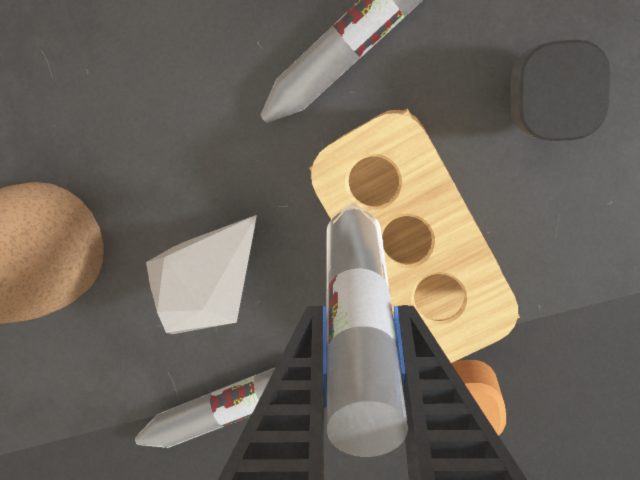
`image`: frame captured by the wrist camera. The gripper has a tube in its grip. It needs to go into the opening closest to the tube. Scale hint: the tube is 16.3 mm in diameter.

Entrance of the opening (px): (373,182)
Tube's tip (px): (352,208)
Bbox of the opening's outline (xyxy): [348, 156, 398, 207]
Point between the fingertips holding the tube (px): (359,323)
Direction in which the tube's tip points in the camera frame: [0.01, -0.54, 0.84]
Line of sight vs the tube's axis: 29.7°
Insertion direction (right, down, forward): [0.13, -0.22, 0.97]
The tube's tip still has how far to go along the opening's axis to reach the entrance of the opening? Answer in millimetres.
Can't tell exactly from nearly end-on: roughly 20 to 44 mm. A look from the side would settle it.
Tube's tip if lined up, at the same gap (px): (368,193)
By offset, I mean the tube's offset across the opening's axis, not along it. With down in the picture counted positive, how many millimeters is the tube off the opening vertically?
4.9 mm
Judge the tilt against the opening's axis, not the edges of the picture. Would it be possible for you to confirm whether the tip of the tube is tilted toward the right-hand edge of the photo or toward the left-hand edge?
It is tilted toward the left-hand edge.
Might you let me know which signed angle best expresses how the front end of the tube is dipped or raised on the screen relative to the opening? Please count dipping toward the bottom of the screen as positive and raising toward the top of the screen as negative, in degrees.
-19.3°
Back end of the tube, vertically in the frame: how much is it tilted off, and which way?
19.3°, down
